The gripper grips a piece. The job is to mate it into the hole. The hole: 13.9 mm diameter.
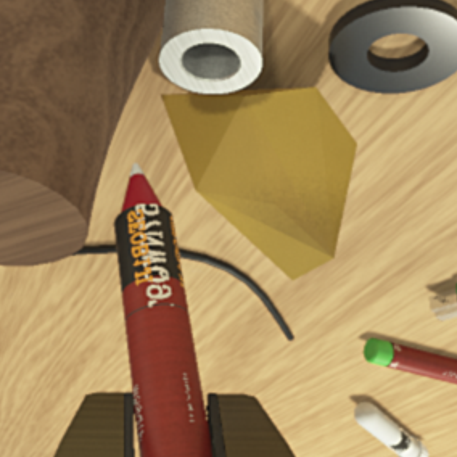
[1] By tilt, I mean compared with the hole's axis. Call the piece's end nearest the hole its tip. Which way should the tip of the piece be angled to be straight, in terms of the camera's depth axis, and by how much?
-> Toward the camera, 7°
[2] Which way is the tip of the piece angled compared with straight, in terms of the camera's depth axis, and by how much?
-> Away from the camera, 7°
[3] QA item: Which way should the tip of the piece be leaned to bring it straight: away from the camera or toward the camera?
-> The tip should be leaned 7° toward the camera.
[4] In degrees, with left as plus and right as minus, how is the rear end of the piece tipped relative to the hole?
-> -12°
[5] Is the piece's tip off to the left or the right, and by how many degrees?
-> The left, 12°
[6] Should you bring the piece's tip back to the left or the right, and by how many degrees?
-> The right, 12°
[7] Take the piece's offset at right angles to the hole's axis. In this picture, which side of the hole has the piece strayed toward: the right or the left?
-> It has strayed toward the left.
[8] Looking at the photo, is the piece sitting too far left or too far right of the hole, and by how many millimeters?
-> Too far left, 14.9 mm
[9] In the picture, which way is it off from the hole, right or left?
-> left
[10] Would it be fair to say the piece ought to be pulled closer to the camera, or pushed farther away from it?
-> pulled
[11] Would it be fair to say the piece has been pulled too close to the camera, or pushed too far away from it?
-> pushed
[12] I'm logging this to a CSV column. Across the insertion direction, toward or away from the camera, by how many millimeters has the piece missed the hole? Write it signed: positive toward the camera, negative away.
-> -4.7
